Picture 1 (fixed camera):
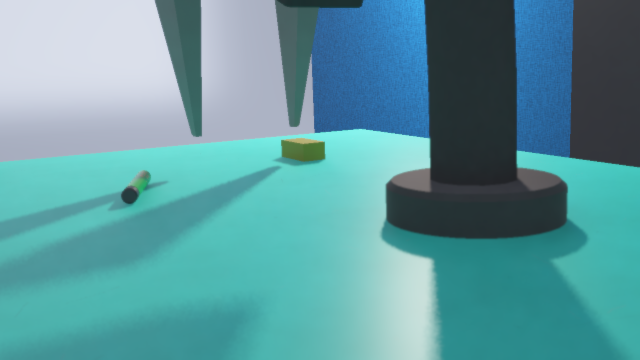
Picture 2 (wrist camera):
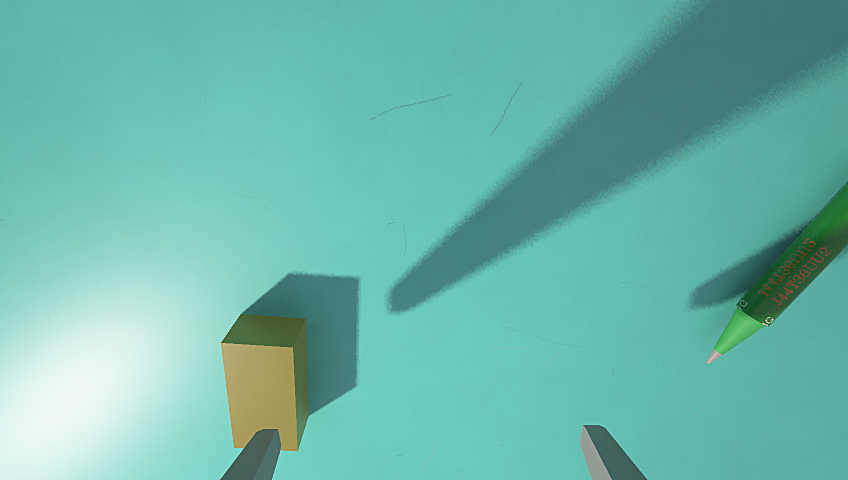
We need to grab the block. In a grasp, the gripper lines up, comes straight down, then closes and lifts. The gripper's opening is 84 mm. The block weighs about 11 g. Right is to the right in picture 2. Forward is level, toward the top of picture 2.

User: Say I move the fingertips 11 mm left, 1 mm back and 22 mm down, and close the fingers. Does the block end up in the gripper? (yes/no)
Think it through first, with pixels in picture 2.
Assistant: Open fingertips: [267, 385] and [525, 381]
Their height above the table: 5 mm
Way in: a finger hits the block at [259, 414].
Answer: no
